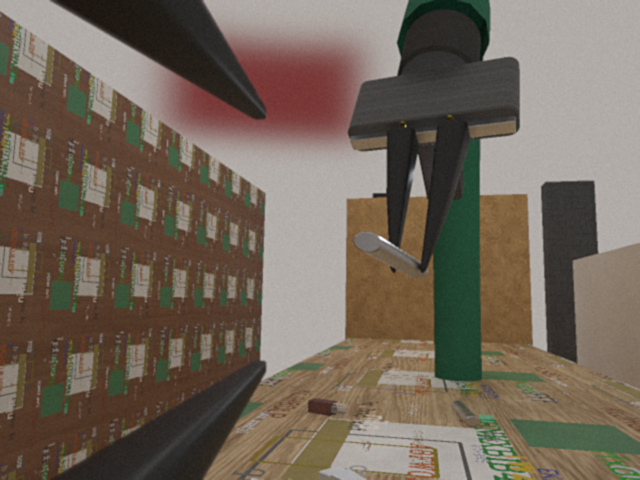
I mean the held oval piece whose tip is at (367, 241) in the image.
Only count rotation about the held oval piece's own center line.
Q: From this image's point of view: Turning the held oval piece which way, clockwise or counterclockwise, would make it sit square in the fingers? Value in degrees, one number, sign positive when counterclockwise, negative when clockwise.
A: 15
